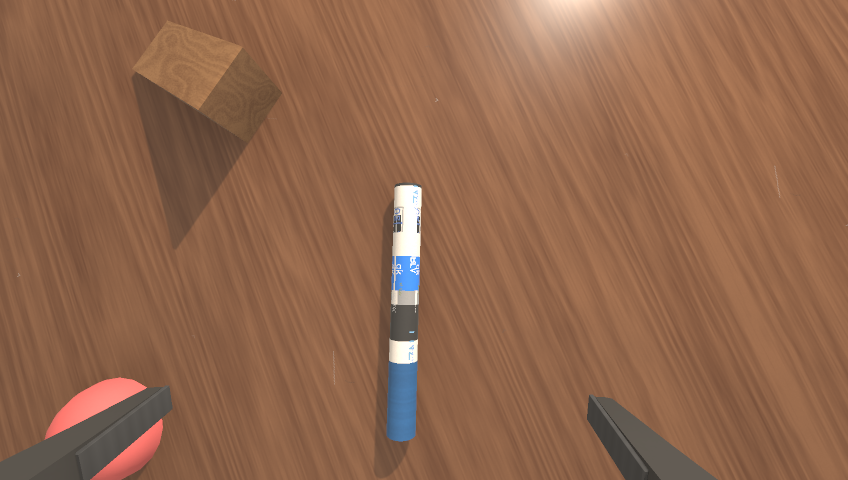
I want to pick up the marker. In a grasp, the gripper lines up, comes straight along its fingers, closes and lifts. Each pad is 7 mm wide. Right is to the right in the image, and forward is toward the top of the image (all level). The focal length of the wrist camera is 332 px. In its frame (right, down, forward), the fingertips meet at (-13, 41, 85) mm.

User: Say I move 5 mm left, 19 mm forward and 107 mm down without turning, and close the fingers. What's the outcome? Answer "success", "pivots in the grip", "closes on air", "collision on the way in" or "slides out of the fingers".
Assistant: success

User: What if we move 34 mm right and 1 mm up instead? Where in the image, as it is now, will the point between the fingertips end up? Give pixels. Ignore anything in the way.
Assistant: (510, 405)

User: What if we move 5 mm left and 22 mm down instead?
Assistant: (371, 373)

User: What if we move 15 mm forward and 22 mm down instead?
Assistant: (387, 327)
